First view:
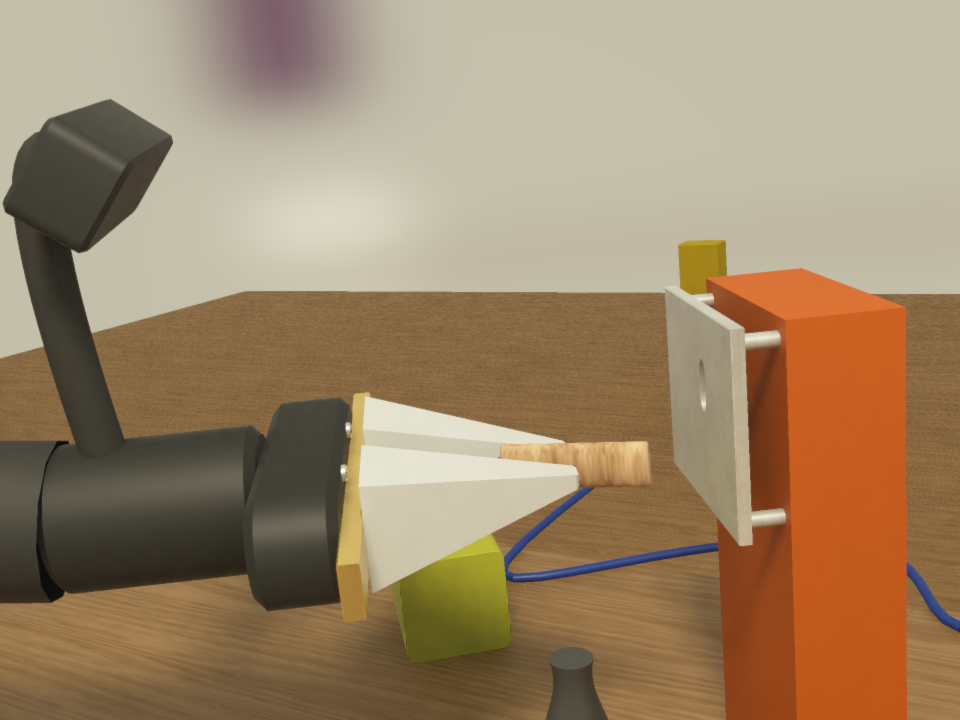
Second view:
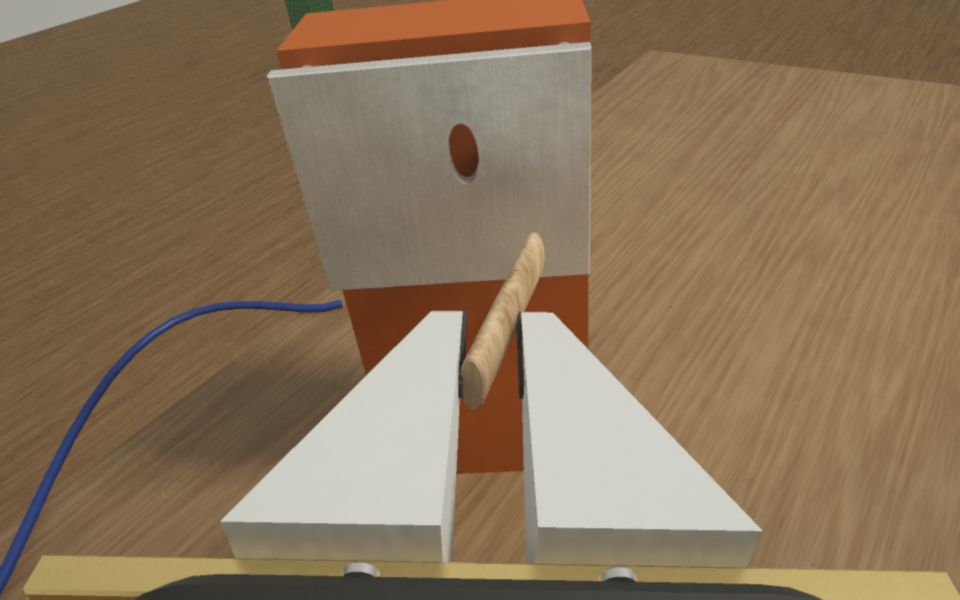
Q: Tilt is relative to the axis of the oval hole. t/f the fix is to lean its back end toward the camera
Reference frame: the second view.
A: true
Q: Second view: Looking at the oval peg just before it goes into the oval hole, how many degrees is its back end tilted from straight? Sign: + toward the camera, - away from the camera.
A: -2°
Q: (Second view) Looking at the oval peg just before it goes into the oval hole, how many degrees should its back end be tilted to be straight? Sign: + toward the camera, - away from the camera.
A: +2°
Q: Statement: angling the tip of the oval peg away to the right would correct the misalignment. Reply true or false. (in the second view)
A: false
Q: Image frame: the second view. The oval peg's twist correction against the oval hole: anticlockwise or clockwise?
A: The twist correction is anticlockwise.
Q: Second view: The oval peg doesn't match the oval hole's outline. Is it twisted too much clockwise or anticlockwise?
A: clockwise
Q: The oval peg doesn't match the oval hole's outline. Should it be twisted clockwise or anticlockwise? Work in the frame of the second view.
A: anticlockwise
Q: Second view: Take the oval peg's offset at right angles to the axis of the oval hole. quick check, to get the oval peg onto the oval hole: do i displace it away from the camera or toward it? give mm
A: toward the camera, 17.2 mm
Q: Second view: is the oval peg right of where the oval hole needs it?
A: yes
